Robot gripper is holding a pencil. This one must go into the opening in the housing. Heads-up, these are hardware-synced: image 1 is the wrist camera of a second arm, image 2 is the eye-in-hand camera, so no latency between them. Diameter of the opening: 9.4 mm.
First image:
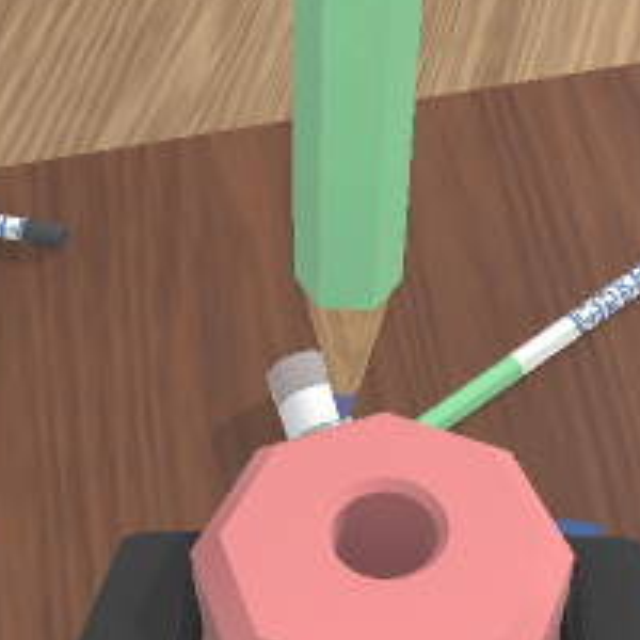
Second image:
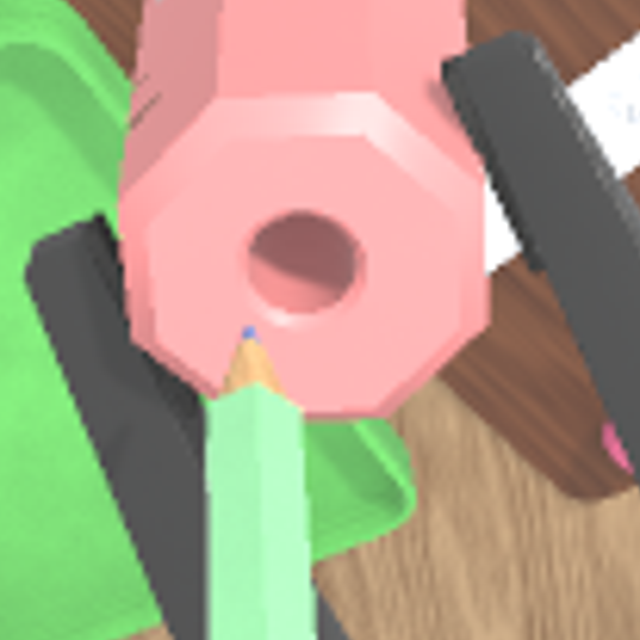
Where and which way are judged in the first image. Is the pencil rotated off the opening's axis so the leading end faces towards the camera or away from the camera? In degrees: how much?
1° away
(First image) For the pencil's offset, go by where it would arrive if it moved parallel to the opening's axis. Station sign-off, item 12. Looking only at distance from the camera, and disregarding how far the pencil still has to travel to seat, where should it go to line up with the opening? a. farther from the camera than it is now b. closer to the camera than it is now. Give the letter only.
b
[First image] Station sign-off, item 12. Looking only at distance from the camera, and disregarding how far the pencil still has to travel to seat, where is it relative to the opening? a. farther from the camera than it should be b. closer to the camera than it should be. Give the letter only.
a
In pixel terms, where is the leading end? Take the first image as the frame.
[343, 416]
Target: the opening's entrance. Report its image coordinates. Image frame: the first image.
[384, 527]
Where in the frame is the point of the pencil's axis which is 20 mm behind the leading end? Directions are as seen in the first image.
[349, 229]
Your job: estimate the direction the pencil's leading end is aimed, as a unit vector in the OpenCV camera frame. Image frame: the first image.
[-0.06, 0.73, 0.68]
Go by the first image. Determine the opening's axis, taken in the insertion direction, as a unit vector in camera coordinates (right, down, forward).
[-0.03, 0.74, 0.67]
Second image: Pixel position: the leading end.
[249, 329]
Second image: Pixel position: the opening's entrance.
[301, 270]
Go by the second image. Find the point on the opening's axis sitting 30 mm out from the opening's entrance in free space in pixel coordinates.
[299, 455]
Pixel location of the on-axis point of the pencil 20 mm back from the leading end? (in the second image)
[254, 458]
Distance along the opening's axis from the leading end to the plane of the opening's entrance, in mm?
11 mm
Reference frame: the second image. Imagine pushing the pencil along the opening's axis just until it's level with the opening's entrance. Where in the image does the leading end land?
[251, 263]
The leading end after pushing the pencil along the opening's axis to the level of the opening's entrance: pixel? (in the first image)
[345, 505]
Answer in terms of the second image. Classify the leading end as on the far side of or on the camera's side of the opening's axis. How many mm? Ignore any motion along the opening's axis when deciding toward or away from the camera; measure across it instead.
0 mm
